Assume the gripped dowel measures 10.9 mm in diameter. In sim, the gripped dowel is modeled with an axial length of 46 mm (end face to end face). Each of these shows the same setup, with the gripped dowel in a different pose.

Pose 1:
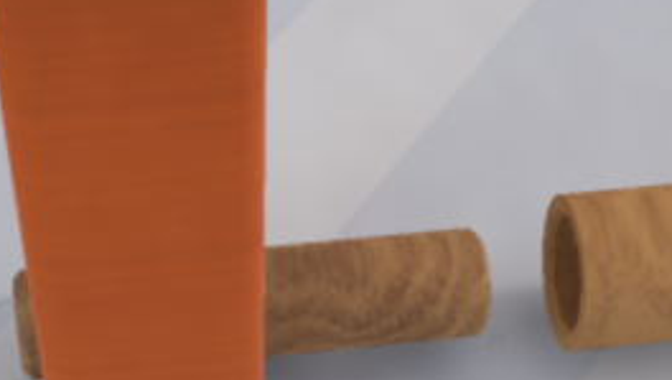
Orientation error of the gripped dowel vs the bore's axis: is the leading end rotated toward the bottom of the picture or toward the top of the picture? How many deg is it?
0°

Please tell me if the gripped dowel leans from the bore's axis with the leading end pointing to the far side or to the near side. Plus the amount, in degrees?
0°
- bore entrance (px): (563, 273)

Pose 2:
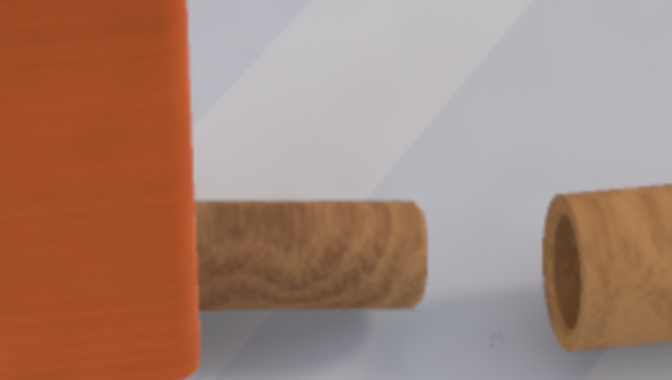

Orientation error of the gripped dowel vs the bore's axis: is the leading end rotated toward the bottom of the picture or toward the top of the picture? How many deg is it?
5° down

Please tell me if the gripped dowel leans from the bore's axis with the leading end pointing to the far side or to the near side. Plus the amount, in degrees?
1° to the near side
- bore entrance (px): (563, 273)

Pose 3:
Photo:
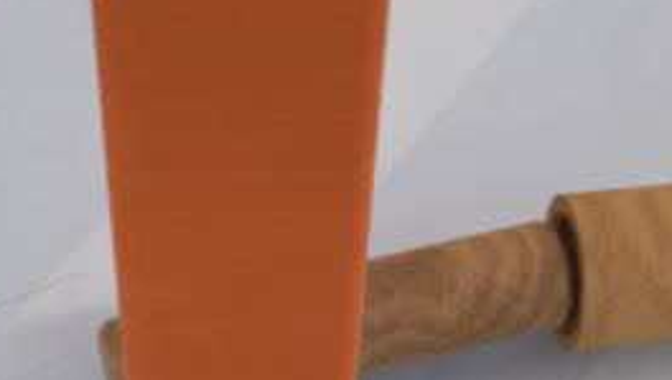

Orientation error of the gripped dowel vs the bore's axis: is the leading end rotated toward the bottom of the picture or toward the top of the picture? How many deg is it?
7° up

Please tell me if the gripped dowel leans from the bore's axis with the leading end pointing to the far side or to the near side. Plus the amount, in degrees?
6° to the far side
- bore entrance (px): (563, 273)

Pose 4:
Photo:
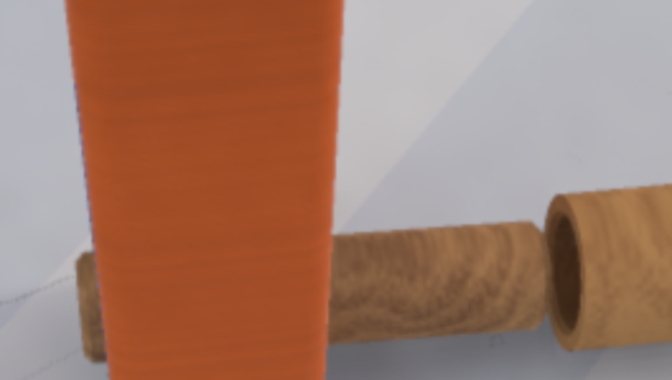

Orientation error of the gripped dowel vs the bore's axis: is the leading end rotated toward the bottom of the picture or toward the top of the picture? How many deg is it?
1° down

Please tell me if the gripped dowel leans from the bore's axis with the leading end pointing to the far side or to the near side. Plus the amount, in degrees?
0°
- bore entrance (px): (563, 273)

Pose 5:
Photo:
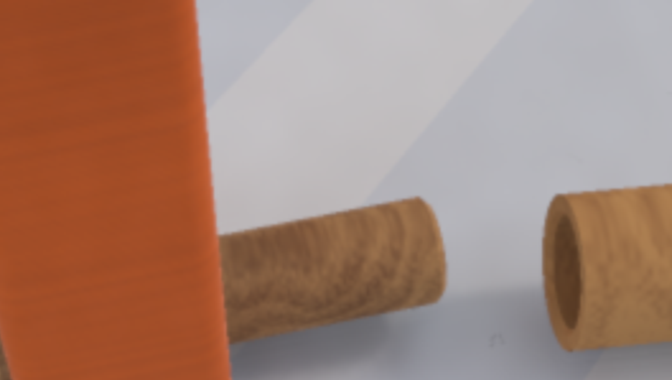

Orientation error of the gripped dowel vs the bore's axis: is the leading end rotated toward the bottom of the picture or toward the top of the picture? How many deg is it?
6° up
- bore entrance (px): (563, 273)

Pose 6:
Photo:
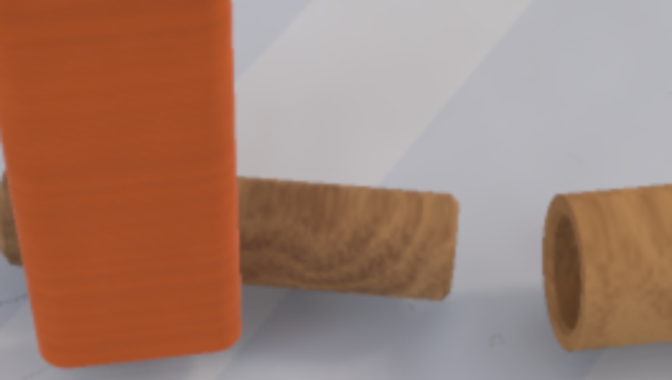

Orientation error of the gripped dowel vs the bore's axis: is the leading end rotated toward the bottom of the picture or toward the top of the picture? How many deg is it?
10° down

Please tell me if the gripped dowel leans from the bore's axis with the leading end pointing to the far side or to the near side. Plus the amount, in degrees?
10° to the near side
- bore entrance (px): (563, 273)

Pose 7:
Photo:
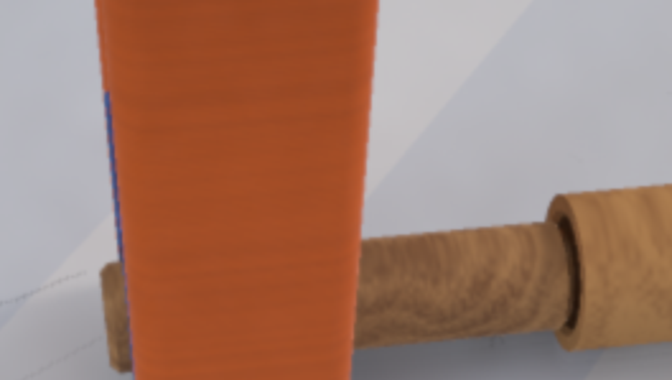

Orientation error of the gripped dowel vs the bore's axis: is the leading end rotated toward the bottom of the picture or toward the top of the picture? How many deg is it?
0°

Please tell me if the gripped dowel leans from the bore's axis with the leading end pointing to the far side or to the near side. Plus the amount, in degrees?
0°
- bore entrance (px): (563, 273)

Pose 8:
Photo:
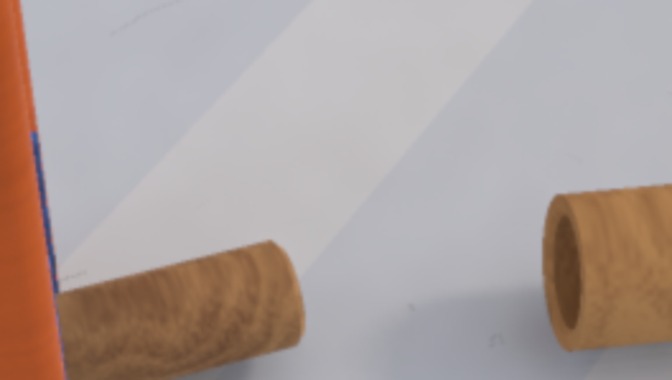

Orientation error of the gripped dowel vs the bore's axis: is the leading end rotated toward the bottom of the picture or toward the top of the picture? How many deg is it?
8° up

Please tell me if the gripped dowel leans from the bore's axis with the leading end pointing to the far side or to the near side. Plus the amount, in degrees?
7° to the far side
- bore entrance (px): (563, 273)
